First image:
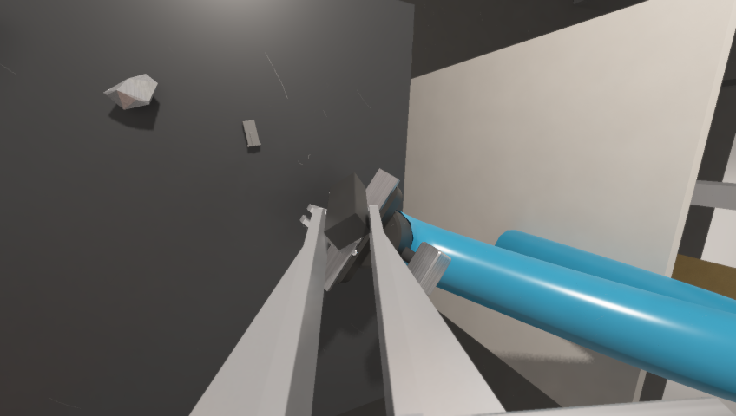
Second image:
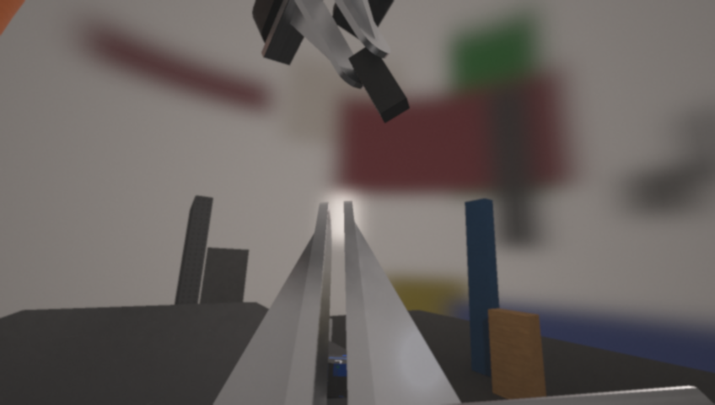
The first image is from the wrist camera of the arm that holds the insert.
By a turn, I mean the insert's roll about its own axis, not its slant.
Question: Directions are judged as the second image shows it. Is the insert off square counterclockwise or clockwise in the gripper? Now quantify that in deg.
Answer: 31° clockwise

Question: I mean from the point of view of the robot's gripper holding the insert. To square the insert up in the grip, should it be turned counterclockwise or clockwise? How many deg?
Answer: 31° clockwise
